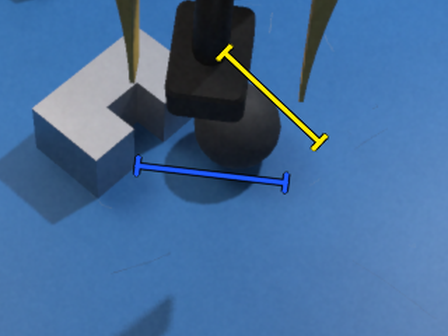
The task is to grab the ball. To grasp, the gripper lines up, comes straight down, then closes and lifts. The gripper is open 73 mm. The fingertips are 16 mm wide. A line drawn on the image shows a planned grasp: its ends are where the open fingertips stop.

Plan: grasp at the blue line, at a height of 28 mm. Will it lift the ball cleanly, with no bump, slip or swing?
No.
